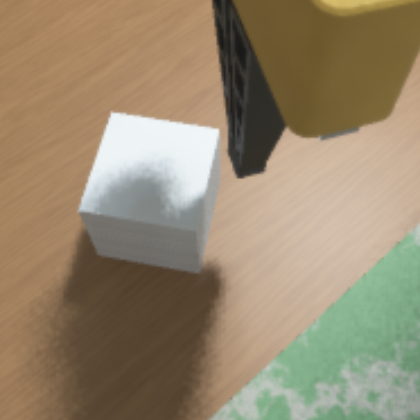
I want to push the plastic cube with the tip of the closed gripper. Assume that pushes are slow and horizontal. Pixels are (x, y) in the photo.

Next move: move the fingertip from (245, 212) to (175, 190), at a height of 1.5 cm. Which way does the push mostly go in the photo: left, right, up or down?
left

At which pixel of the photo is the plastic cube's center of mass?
(156, 194)

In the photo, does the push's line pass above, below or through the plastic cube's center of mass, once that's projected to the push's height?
Above it

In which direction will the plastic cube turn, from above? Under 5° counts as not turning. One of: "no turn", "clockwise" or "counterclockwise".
counterclockwise
